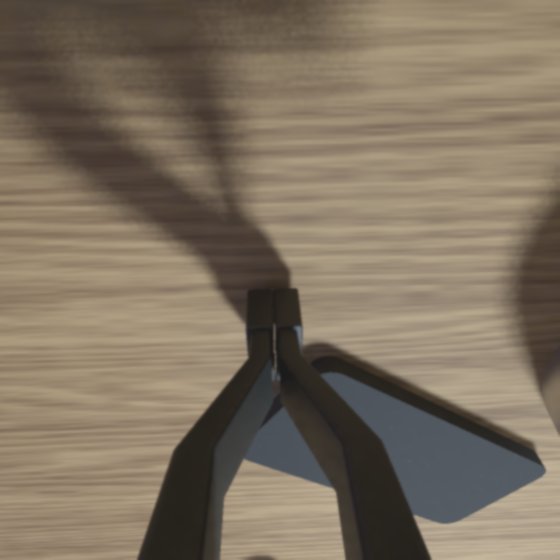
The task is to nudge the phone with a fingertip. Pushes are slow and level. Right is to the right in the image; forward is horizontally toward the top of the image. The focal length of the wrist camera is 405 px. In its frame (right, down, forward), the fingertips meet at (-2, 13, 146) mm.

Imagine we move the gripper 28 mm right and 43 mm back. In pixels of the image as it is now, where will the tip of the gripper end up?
(339, 391)

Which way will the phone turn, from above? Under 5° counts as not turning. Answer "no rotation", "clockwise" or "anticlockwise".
no rotation

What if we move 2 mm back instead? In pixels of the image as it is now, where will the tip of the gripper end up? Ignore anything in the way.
(273, 320)

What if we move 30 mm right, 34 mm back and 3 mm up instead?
(347, 381)
